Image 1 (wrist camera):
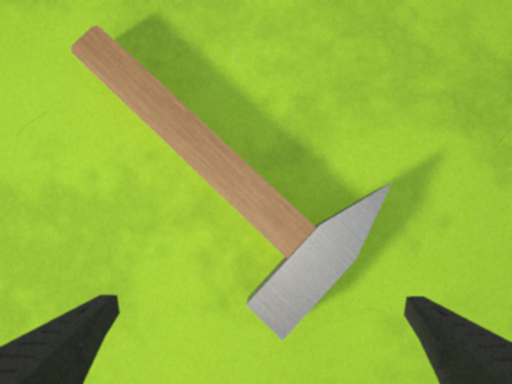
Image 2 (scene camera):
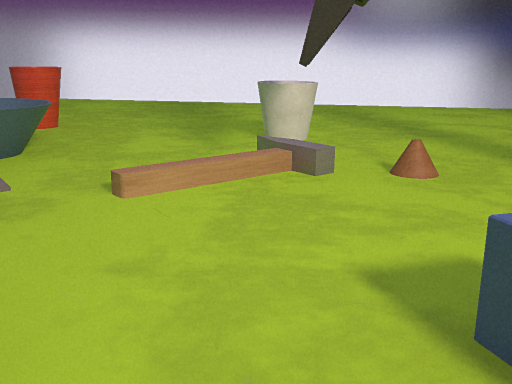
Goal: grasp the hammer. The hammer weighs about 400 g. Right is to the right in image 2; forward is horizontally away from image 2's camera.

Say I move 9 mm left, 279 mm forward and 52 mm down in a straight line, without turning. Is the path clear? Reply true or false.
false
